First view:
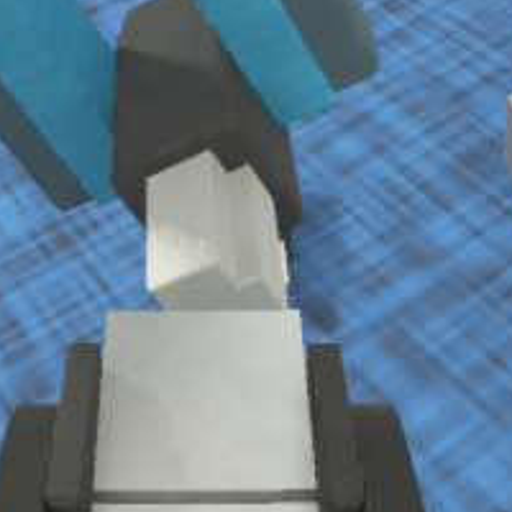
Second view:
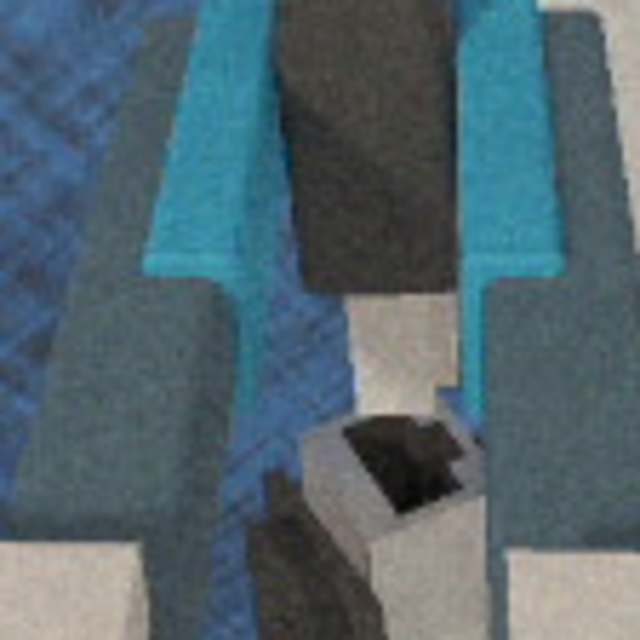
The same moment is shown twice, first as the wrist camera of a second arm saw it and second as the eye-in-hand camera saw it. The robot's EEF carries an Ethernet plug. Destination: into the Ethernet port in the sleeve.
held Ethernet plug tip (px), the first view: (216, 318)
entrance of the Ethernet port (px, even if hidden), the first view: (203, 376)
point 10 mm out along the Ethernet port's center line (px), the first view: (202, 286)
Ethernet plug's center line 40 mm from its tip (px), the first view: (198, 59)
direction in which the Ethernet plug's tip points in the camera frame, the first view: [0.04, 0.53, -0.85]
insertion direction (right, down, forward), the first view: [0.01, 0.53, -0.85]
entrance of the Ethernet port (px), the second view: (400, 458)
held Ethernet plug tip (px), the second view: (397, 368)
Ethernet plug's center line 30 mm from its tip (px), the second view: (371, 98)
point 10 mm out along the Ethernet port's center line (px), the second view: (396, 375)
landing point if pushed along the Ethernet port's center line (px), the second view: (400, 437)
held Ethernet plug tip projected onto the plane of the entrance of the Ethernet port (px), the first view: (218, 394)

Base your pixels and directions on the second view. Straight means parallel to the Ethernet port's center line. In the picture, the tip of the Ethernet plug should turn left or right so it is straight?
left

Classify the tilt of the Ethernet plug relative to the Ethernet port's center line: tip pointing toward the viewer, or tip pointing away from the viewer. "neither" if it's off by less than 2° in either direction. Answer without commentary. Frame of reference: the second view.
neither

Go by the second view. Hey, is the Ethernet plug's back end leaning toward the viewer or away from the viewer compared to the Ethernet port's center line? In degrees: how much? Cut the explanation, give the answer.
toward, 1°

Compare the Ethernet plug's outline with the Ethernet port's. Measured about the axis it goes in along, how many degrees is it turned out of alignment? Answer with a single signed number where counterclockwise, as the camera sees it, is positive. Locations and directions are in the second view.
-29 degrees

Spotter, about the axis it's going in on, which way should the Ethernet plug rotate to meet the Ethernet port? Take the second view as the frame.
Counterclockwise

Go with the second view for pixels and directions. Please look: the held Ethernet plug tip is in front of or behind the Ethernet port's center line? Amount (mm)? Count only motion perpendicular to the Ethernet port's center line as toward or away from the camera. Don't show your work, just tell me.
behind, 2.6 mm

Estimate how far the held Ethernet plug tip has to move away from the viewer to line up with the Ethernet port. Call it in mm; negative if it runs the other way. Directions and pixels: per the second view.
-2.6

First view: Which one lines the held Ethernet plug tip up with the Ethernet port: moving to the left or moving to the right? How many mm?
left, 1.2 mm

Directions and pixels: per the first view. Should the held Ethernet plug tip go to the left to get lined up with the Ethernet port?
yes
